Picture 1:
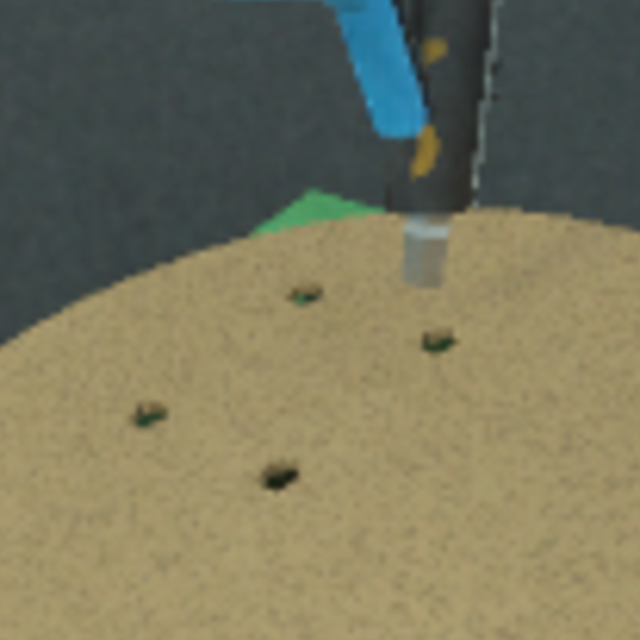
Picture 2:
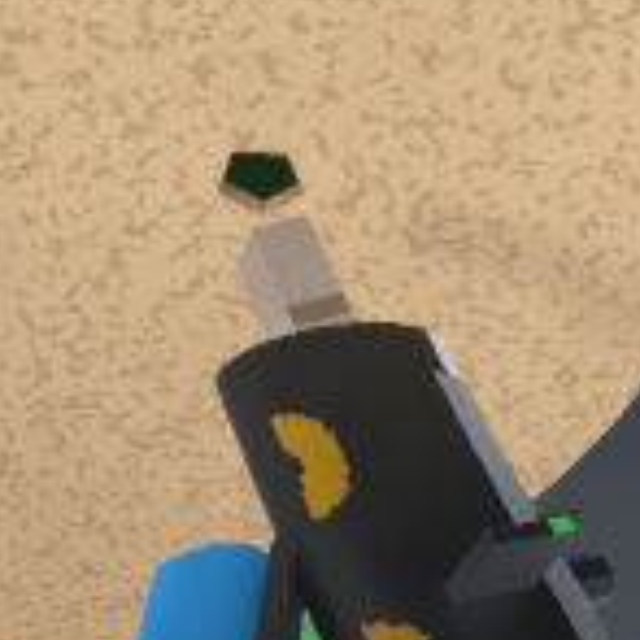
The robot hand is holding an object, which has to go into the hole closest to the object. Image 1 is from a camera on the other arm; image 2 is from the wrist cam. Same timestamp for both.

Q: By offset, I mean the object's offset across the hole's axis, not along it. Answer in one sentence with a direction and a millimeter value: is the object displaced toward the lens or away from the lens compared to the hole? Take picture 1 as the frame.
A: It is displaced 2.3 mm away from the lens.
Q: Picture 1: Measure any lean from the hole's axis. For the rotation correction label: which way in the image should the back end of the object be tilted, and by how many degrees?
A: Left, 17°
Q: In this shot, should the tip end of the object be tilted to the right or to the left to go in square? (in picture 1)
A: It should be tilted to the right.
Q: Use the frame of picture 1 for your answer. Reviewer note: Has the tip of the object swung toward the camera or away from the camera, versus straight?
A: The tip has swung 14° toward the camera.
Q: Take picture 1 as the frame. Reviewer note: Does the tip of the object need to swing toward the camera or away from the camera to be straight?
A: The tip needs to swing 14° away from the camera.
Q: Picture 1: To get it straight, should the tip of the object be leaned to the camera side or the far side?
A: Lean it 14° to the far side.
